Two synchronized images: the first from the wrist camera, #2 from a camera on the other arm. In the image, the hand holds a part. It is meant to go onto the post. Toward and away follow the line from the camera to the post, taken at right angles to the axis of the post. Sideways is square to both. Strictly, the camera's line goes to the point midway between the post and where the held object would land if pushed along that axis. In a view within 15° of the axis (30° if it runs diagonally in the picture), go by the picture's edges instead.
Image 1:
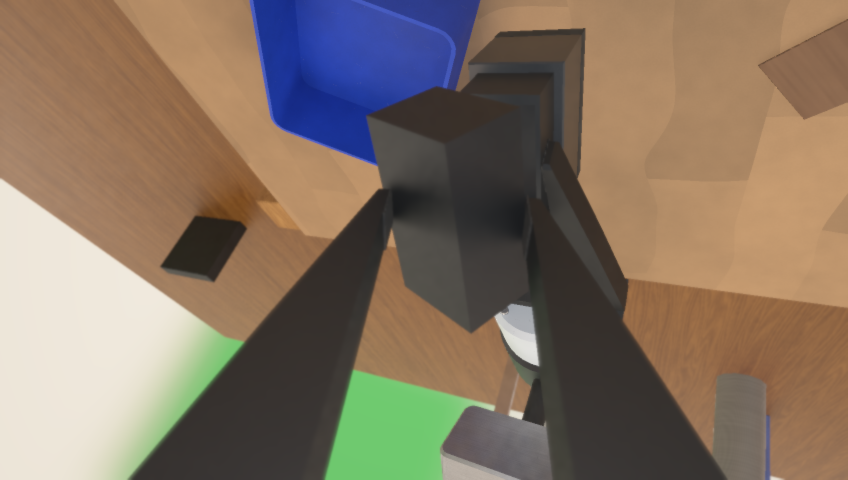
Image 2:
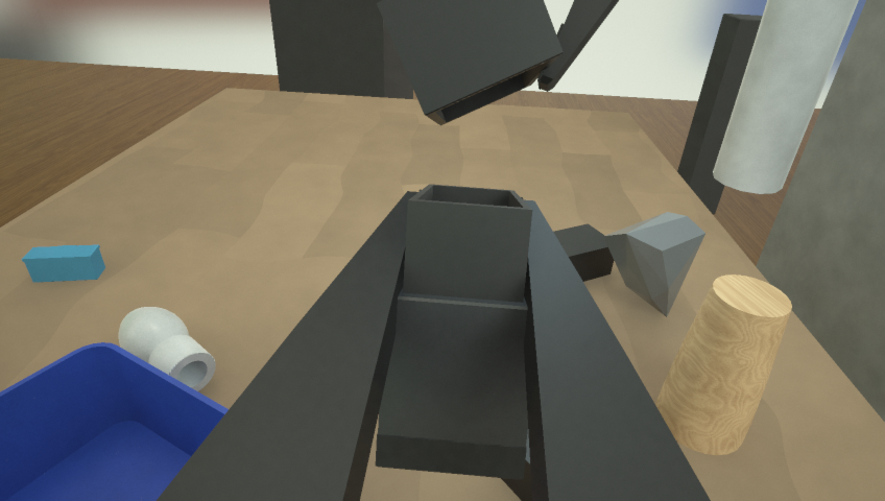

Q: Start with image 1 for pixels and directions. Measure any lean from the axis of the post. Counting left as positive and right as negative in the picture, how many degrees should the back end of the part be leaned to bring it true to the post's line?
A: -23°

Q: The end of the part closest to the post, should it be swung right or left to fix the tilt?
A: It should be swung left.

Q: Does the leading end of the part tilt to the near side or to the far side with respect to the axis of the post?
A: near side

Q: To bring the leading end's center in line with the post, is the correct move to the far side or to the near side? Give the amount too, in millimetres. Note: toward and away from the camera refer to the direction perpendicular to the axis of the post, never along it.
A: 8 mm to the far side

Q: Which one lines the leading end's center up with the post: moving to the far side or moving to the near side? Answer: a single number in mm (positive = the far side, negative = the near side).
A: 8

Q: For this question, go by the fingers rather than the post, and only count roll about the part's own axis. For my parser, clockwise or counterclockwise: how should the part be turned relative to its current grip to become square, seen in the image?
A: clockwise

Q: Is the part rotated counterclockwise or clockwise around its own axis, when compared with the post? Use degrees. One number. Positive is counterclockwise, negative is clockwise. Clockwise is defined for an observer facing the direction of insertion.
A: 0
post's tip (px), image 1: (502, 171)
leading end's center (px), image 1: (485, 192)
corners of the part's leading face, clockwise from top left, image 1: (437, 85), (521, 106), (529, 290), (460, 251)
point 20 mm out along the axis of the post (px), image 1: (485, 199)
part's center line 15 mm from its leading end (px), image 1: (449, 212)
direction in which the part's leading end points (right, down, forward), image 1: [0.76, -0.46, 0.46]
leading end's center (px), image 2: (488, 97)
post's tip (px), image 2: (470, 194)
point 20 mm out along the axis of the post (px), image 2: (476, 121)
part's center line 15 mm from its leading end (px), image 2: (467, 46)
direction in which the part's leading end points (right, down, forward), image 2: [0.40, 0.90, 0.17]
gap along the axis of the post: 27 mm
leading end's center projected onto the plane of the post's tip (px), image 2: (480, 193)
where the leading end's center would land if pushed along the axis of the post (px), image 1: (508, 153)

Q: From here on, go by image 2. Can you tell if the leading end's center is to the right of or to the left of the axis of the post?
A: right

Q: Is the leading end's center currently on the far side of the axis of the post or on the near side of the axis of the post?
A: far side

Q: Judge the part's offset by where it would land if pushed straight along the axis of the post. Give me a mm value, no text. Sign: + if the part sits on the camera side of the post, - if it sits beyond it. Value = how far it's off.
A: -7
